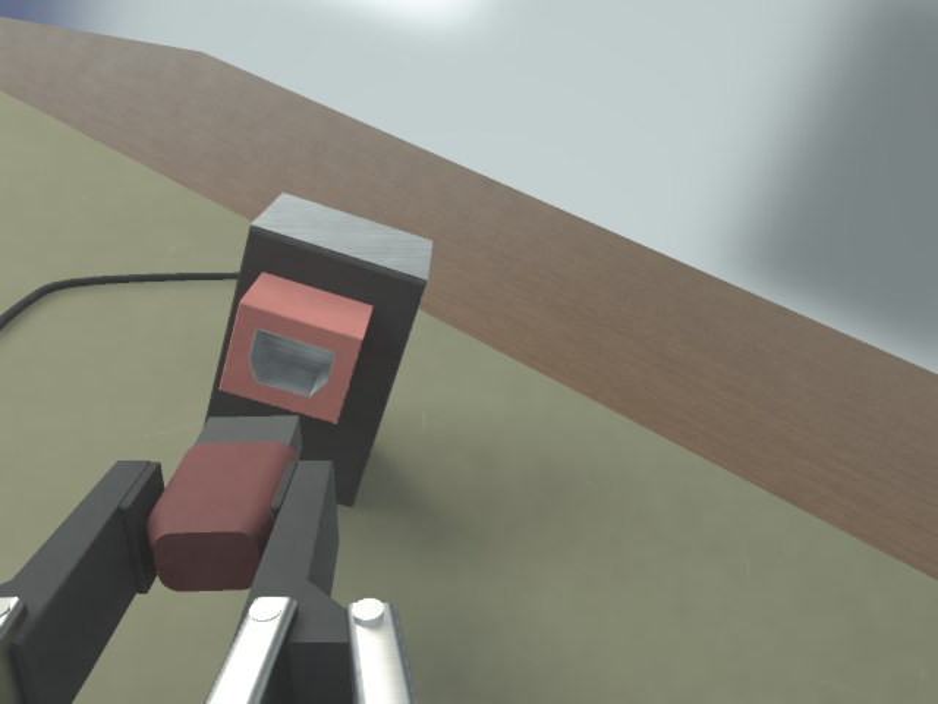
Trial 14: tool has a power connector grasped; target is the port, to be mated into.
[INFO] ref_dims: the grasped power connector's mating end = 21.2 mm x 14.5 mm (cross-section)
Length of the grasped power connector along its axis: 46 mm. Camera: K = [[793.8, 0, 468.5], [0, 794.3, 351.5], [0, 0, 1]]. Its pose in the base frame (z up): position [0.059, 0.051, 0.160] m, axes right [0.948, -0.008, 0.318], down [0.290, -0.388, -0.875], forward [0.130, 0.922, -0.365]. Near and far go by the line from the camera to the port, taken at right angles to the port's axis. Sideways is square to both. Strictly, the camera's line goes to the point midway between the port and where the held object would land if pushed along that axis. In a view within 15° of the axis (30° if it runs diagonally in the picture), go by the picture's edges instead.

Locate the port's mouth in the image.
(289, 365)

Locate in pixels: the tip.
(257, 442)

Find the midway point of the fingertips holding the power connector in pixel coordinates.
(230, 503)

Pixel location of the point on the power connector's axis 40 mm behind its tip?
(216, 541)

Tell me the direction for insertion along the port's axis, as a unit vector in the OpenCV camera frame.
[-0.01, -0.39, 0.92]

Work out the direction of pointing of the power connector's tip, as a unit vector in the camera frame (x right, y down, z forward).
[-0.05, -0.38, 0.93]

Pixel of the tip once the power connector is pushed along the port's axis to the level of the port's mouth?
(286, 382)

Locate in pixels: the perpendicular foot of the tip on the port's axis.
(261, 423)

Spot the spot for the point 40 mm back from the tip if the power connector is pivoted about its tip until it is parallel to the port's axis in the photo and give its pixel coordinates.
(208, 543)

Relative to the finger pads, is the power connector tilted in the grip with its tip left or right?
left

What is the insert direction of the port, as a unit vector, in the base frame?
[0.00, 1.00, 0.00]

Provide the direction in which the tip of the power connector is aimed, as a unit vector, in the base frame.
[-0.03, 1.00, -0.02]

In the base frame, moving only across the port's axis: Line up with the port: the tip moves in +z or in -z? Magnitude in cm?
+z, 0.56 cm

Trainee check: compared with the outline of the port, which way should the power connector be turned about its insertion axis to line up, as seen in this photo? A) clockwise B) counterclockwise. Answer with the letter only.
A

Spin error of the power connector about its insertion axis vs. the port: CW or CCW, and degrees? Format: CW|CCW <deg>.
CCW 19

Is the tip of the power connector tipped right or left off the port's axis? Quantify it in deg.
left, 2°

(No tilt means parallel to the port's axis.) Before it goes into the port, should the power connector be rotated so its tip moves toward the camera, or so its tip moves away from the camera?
It should be rotated so its tip moves toward the camera.

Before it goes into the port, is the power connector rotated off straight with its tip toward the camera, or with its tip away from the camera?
It's rotated with its tip away from the camera.

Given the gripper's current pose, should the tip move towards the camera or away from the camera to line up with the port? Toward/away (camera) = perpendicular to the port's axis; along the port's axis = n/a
towards

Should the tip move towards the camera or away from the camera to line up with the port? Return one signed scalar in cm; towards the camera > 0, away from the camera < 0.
0.54

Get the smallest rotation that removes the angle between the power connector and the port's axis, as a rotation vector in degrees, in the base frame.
[1, 0, -2]
